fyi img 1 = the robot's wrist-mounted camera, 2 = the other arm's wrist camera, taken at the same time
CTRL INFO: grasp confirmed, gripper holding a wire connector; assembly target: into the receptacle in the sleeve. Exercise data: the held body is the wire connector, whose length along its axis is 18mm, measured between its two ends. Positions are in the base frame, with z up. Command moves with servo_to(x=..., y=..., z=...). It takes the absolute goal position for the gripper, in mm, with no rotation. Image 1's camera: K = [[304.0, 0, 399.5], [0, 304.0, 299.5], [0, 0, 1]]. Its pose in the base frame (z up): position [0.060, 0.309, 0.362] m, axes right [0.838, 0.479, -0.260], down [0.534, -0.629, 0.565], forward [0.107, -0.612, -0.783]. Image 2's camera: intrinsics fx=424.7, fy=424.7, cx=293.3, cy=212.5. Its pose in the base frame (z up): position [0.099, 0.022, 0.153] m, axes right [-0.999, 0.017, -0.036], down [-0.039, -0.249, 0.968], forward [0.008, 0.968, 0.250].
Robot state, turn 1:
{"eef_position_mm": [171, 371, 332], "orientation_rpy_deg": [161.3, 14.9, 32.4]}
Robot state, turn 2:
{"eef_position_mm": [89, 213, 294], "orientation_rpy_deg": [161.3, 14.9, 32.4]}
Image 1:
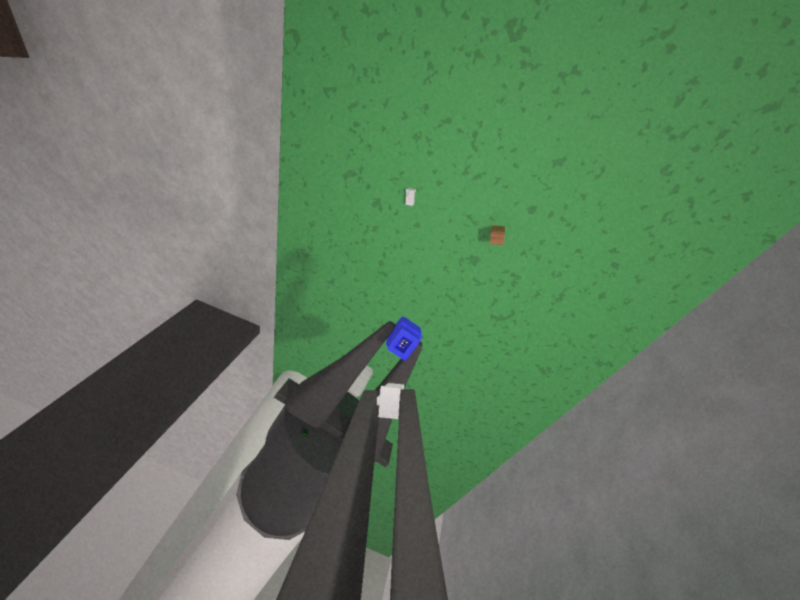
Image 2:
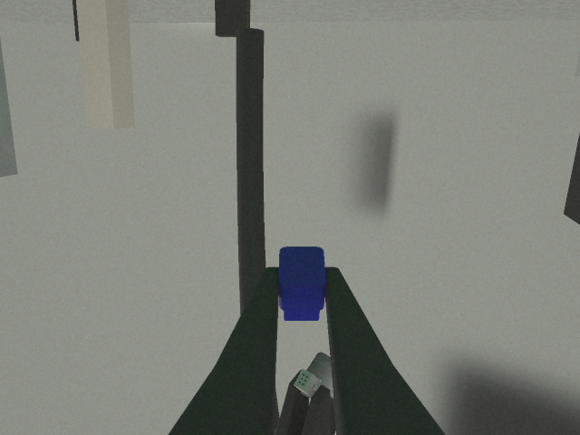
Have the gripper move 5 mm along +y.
servo_to(x=89, y=218, z=294)
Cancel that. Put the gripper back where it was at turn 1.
servo_to(x=171, y=371, z=332)
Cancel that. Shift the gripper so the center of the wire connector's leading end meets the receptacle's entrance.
servo_to(x=92, y=186, z=240)
